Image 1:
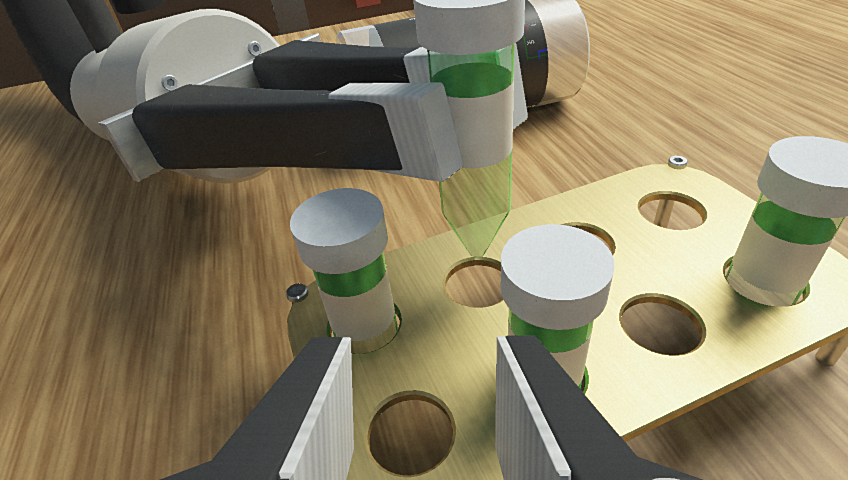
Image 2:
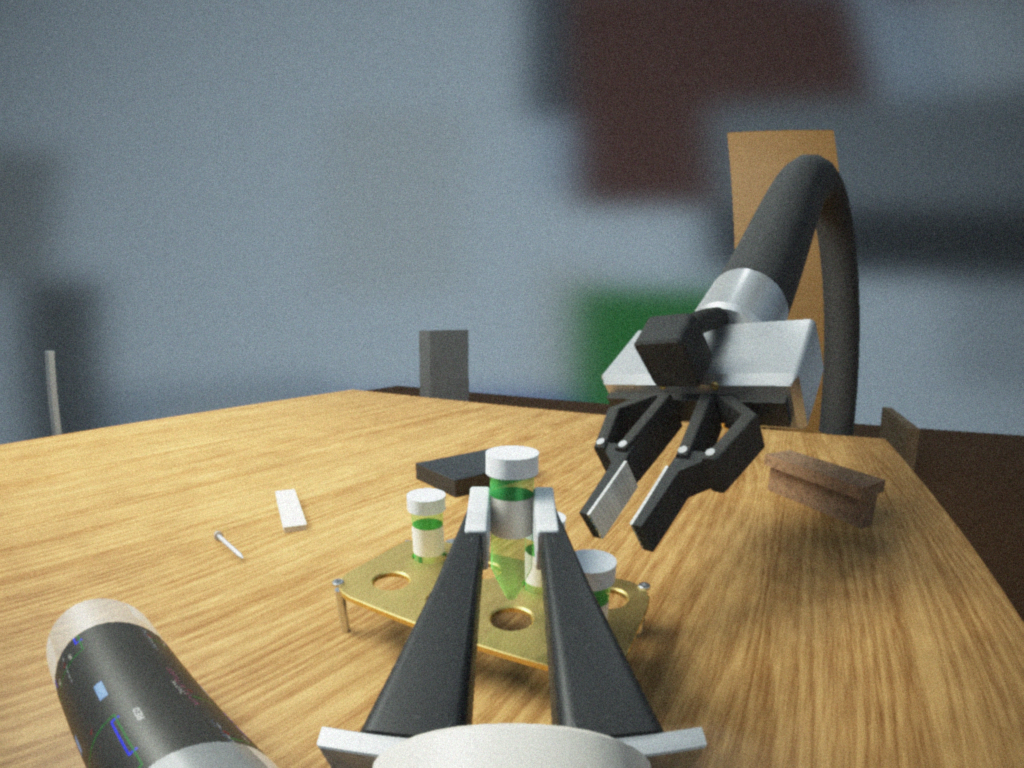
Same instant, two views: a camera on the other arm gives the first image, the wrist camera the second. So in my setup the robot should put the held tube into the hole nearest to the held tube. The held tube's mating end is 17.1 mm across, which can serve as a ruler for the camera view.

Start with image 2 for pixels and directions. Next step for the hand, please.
It's lined up and straight, so guide it straight in.
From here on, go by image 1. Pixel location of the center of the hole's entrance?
[478, 280]
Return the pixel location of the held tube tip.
[477, 252]
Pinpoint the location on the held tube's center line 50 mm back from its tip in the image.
[471, 70]
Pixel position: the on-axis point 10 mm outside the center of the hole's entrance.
[477, 254]
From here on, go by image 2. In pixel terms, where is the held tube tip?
[511, 597]
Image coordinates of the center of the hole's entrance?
[511, 617]
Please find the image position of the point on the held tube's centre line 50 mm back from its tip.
[512, 489]
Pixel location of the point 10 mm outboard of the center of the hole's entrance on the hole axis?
[511, 599]
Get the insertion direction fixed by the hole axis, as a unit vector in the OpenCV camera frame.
[0.00, 0.99, 0.12]
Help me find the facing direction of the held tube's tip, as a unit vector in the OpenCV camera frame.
[0.00, 0.99, 0.12]
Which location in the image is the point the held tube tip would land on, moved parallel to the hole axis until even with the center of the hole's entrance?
[511, 617]
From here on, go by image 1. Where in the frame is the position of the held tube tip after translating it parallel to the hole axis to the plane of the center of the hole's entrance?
[478, 280]
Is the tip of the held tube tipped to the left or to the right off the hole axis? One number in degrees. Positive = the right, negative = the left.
0
